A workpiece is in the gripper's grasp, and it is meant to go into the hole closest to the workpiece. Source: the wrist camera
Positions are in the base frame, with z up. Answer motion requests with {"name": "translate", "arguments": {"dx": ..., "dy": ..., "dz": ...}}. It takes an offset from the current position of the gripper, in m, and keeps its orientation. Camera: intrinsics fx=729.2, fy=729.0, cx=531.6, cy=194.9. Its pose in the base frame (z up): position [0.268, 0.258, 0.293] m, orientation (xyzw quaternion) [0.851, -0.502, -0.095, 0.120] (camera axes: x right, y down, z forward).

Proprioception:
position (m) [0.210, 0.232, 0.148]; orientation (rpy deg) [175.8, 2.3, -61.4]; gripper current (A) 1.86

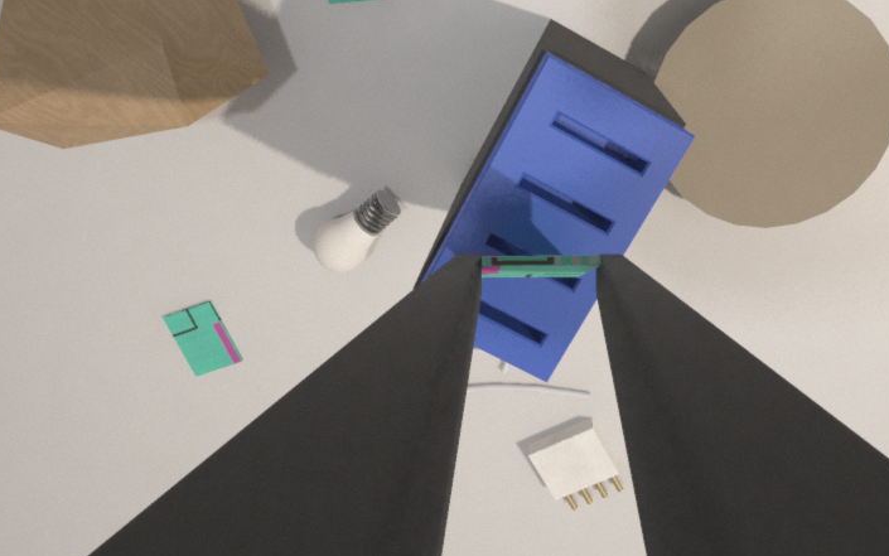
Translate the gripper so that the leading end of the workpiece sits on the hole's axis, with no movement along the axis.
{"name": "translate", "arguments": {"dx": 0.001, "dy": 0.000, "dz": 0.000}}
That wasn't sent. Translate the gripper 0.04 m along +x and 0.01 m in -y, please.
{"name": "translate", "arguments": {"dx": 0.040, "dy": -0.010, "dz": 0.000}}
